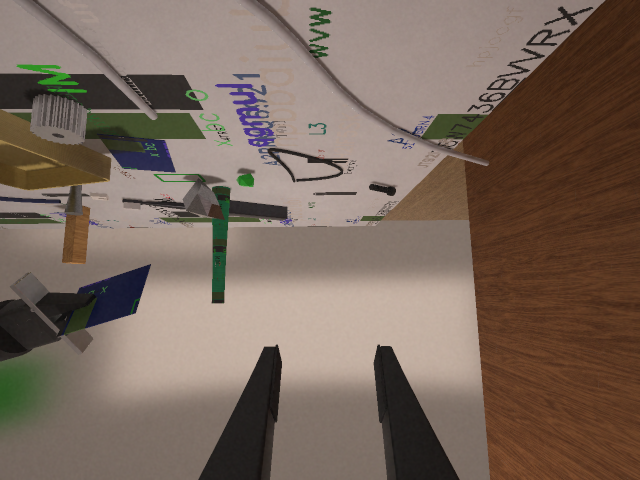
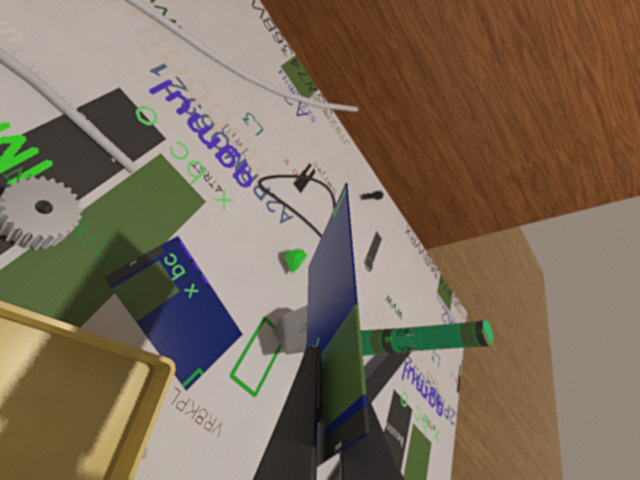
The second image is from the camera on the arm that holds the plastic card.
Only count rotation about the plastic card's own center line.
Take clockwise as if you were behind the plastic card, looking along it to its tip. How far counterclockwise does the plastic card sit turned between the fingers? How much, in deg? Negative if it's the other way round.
-18
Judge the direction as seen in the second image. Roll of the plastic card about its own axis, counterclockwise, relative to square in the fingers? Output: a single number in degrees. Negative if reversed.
-18
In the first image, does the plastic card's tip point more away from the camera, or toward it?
toward
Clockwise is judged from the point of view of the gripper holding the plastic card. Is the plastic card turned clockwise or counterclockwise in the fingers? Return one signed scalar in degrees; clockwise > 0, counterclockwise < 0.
18
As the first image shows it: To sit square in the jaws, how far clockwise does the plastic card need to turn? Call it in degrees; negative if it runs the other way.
18
